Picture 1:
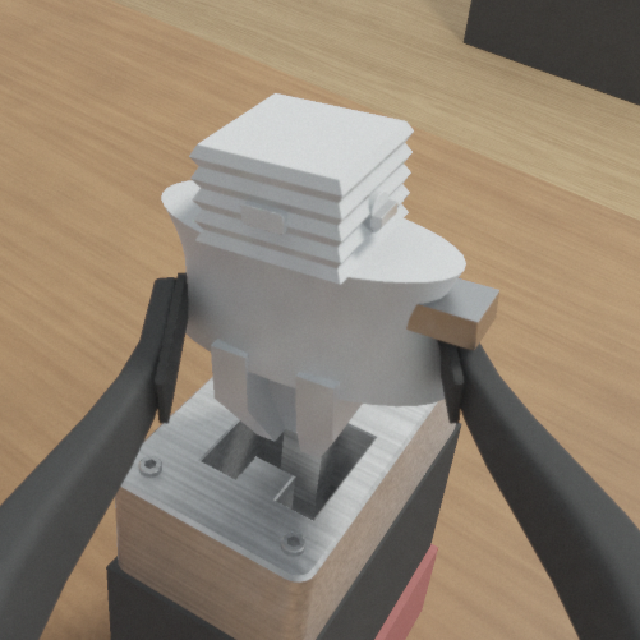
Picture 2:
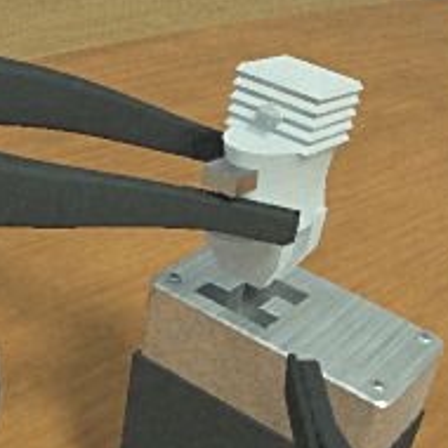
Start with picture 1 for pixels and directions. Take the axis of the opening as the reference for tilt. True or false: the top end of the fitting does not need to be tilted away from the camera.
True
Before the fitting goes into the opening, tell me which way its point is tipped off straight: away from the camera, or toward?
Toward
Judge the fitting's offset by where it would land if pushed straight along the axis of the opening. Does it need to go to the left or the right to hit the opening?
left
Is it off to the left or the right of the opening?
right
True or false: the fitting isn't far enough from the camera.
True
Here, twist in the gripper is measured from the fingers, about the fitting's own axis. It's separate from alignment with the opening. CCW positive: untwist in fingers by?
+29°
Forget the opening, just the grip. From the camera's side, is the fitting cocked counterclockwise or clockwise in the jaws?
clockwise
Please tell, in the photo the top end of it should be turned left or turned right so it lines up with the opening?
right
